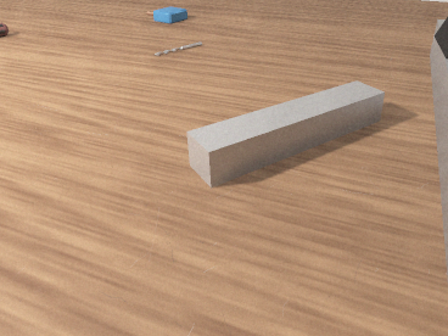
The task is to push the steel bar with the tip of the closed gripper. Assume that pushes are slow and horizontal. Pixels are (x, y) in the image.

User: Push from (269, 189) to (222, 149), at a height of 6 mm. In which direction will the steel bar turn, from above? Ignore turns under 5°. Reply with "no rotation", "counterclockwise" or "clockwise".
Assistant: clockwise
